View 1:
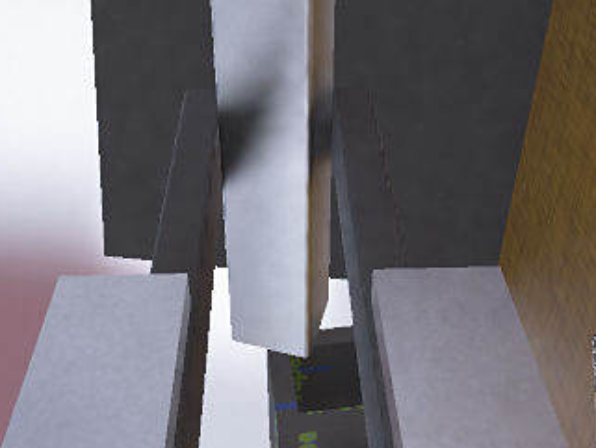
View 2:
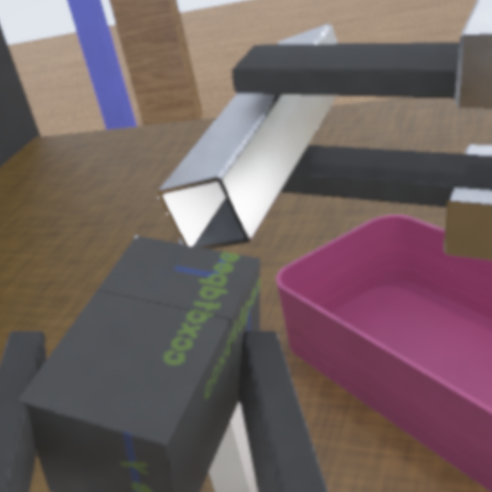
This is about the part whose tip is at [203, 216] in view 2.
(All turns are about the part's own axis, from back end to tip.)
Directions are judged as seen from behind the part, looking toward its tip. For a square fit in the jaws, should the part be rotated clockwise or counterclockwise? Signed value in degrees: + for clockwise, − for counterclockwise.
-17.6
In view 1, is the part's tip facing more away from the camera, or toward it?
Away
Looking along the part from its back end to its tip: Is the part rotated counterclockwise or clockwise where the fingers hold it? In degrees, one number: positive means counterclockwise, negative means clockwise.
-17.6
